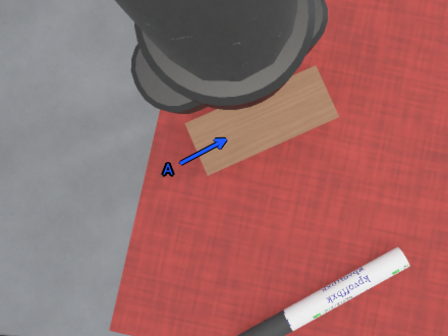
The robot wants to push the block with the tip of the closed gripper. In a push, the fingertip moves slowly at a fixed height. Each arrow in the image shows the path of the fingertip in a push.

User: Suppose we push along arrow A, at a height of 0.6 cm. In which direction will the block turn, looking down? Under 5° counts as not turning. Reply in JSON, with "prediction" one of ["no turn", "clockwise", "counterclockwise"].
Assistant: {"prediction": "no turn"}
